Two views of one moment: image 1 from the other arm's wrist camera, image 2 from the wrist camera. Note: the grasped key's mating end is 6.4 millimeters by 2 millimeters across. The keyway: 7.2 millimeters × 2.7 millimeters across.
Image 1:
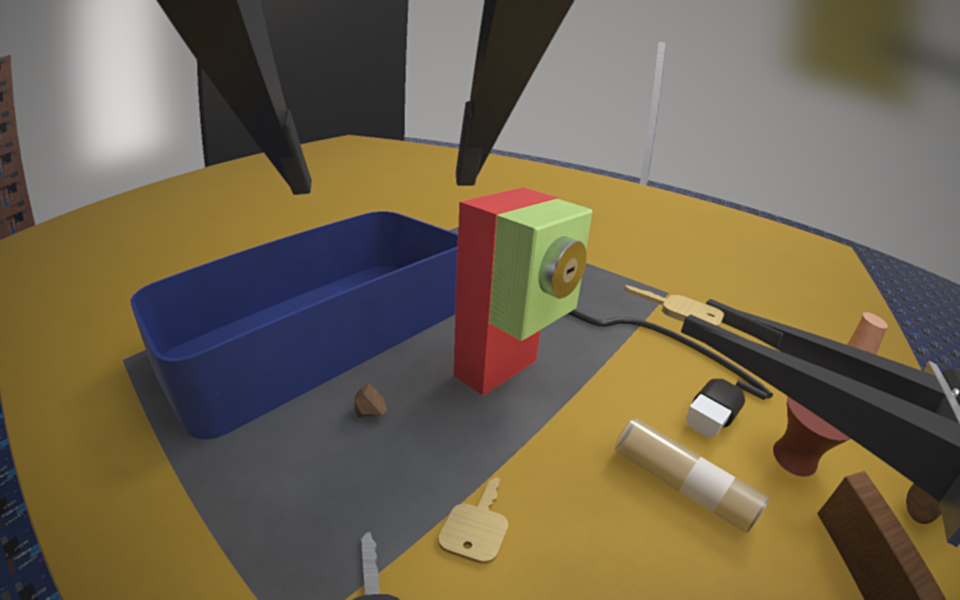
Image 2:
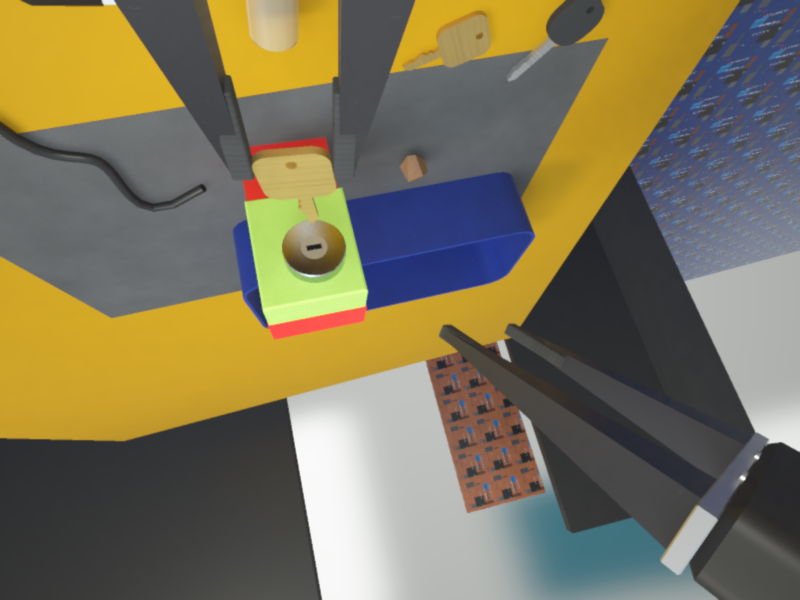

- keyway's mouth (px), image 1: (570, 270)
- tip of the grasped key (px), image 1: (625, 287)
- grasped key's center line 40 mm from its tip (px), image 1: (707, 317)
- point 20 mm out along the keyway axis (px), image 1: (605, 284)
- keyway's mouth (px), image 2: (314, 247)
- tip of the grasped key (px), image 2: (311, 220)
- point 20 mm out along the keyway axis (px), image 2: (312, 226)
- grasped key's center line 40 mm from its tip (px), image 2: (292, 163)
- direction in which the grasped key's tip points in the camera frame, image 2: [-0.01, 0.32, 0.95]
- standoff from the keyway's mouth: 30.0 mm
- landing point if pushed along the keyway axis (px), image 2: (314, 252)
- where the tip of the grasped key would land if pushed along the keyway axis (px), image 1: (571, 265)
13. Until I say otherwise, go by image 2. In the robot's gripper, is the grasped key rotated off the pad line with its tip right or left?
right
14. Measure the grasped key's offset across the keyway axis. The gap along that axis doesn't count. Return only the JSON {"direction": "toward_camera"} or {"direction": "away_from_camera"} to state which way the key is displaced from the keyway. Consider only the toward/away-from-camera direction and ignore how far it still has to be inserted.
{"direction": "toward_camera"}
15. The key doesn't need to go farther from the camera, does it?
Yes, it does.
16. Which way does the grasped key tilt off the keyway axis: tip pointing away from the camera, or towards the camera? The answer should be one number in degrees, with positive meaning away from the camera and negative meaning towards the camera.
1
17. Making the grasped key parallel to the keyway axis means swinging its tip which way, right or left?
left
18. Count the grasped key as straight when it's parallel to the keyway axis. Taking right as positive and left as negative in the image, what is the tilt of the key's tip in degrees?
7°
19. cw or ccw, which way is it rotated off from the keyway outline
cw
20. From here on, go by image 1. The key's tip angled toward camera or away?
toward
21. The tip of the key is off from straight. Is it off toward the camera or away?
toward
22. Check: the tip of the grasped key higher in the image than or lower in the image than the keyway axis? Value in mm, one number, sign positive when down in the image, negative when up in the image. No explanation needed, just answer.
-2.4
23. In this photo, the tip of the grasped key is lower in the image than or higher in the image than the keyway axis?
higher
